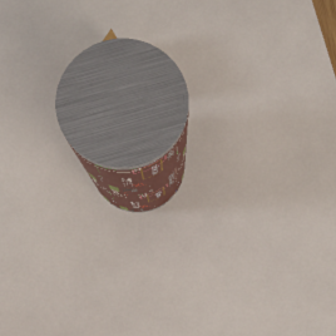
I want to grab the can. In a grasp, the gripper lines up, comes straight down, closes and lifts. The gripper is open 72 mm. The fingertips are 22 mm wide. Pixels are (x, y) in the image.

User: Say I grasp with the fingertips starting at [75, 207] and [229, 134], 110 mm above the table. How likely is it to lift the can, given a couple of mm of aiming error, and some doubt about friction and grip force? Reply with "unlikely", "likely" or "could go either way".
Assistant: could go either way
